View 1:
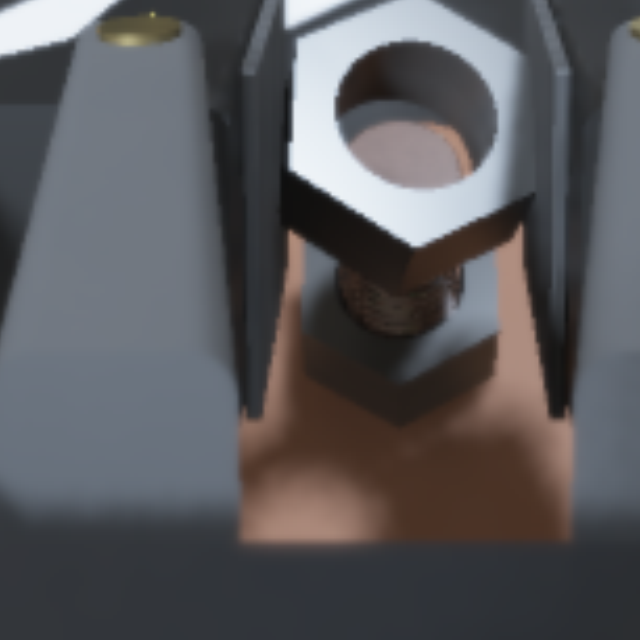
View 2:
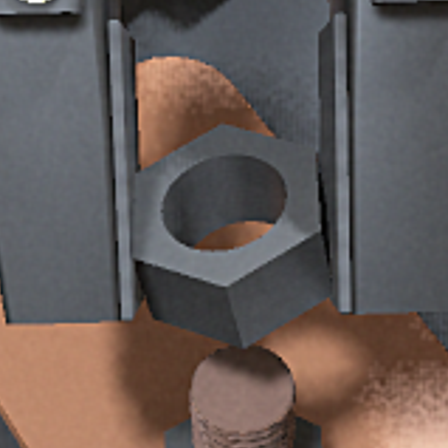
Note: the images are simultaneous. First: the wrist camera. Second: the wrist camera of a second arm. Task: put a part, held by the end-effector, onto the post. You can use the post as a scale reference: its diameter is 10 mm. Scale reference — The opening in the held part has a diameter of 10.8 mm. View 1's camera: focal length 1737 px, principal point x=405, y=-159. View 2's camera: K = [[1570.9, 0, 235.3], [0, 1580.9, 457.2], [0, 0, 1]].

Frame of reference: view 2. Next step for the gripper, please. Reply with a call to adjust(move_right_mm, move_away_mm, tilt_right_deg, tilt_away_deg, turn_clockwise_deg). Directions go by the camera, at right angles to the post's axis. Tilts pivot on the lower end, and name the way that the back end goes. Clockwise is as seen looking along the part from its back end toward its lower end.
adjust(-0.1, -6.0, 10, -6, 0)
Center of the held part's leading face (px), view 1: x=395, y=170
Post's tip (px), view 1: x=399, y=173
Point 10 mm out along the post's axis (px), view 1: x=398, y=98
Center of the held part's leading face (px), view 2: x=242, y=267
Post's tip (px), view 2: x=242, y=386
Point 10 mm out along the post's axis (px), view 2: x=241, y=326
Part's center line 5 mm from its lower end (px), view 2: x=231, y=230
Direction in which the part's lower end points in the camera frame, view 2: [0.18, 0.55, 0.82]
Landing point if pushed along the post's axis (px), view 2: x=243, y=331
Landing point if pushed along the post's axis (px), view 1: x=395, y=244
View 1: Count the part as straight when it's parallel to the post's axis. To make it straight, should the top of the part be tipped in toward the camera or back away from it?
It should be tipped 6 degrees back away from the camera.
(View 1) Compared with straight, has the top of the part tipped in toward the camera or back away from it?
It has tipped 6 degrees in toward the camera.
